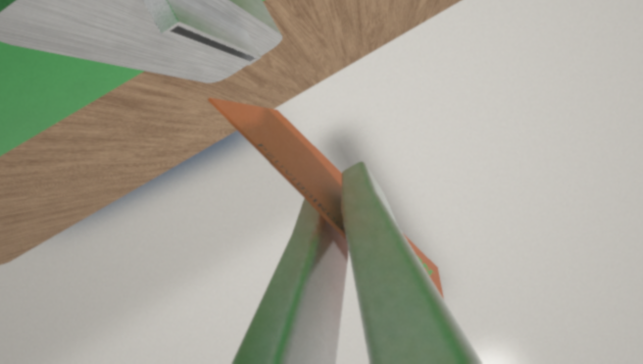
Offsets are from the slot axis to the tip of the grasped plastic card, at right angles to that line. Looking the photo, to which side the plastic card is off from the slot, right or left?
Left
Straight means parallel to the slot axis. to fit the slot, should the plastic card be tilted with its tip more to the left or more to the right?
right
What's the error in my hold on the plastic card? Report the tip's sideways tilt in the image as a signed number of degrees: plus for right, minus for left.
-15.5°
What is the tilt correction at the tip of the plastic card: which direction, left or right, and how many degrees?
Right, 15.5°
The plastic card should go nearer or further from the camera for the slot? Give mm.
Further, 3.9 mm.
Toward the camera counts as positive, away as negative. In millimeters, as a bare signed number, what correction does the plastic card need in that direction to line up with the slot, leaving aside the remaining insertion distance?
-3.9
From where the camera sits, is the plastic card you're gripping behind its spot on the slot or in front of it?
In front
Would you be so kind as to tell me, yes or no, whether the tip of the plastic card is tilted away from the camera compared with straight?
Yes
